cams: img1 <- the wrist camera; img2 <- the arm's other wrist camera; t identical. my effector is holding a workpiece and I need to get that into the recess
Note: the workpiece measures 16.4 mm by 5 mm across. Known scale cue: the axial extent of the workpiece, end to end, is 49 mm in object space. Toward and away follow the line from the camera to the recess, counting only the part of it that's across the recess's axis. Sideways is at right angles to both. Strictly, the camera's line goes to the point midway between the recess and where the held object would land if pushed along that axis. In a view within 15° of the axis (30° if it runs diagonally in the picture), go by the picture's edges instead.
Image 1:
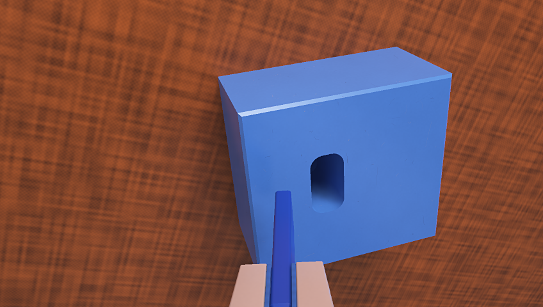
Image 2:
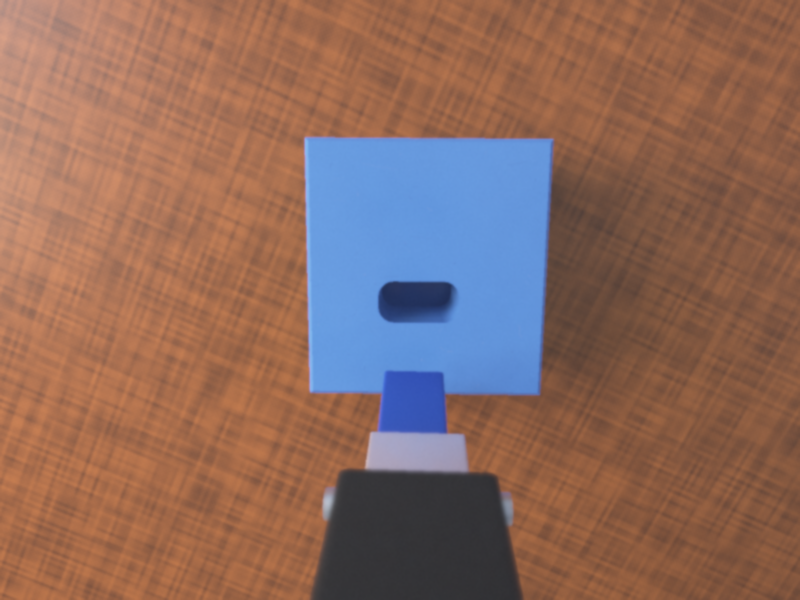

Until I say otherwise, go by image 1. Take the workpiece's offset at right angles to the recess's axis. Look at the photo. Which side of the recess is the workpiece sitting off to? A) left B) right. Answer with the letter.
A

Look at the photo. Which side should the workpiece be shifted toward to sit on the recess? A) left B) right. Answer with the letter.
B

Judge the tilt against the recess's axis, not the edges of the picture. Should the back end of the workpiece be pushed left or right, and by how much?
Right, 15°

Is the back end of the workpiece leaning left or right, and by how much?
Left, 15°

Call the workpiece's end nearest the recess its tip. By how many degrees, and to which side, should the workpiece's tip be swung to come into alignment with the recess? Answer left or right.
15 degrees, left
